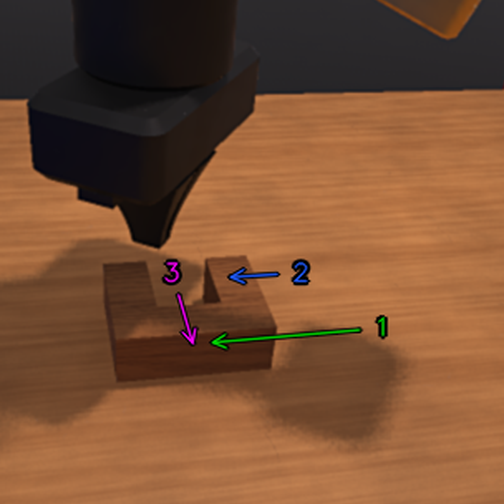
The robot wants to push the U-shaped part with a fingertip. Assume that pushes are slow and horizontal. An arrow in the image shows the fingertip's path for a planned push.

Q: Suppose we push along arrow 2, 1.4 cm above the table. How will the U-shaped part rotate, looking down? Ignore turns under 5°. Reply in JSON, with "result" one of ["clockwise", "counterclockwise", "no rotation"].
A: {"result": "counterclockwise"}

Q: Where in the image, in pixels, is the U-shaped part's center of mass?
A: (186, 320)

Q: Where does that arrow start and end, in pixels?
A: From (277, 274) to (231, 277)
